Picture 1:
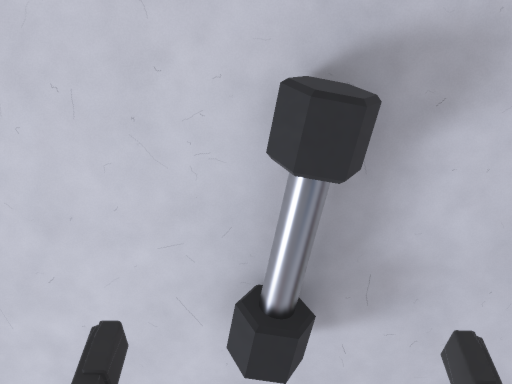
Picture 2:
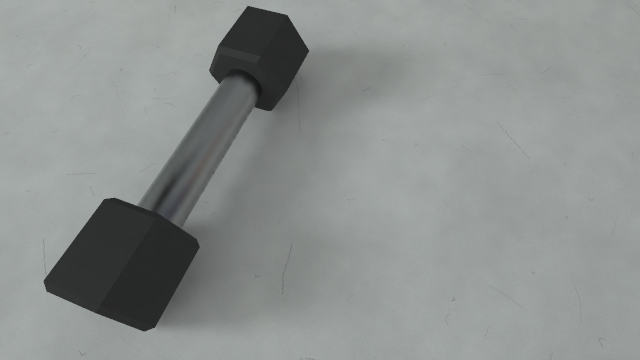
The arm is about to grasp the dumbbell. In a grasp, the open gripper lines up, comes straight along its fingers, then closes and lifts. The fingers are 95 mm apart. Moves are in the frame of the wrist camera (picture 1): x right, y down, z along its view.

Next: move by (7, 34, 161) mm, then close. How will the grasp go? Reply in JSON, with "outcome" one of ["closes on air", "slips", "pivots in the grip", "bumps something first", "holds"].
{"outcome": "pivots in the grip"}

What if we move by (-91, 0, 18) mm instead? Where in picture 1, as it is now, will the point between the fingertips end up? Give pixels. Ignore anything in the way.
(12, 319)

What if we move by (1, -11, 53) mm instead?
(278, 269)
